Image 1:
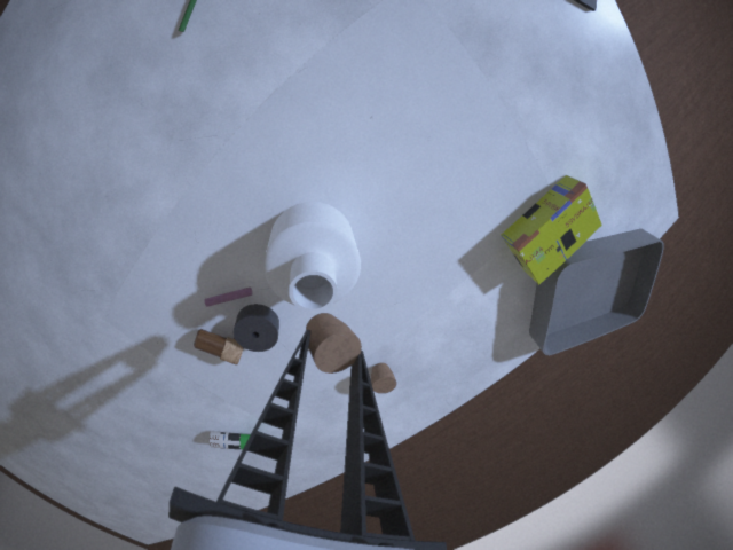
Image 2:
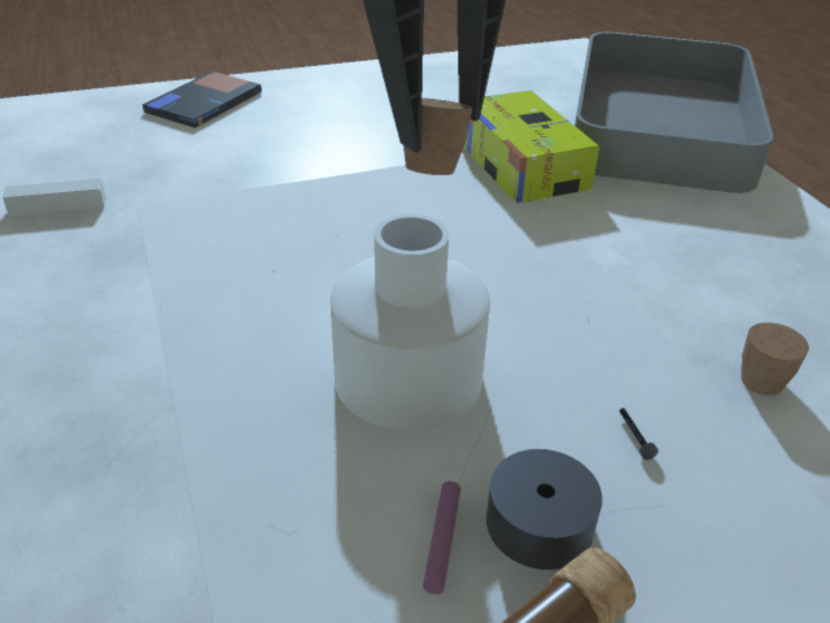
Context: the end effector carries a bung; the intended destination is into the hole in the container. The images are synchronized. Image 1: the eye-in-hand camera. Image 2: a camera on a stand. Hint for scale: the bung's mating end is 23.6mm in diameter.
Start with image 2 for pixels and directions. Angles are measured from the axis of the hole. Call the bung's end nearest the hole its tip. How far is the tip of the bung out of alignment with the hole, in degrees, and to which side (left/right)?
5 degrees, left
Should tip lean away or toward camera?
away
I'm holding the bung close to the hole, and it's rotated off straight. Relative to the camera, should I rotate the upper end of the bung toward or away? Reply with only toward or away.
toward
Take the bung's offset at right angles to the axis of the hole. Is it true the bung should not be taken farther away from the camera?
Yes
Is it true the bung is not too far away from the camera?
No
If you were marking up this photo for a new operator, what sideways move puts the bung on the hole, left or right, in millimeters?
Left, 6.1 mm
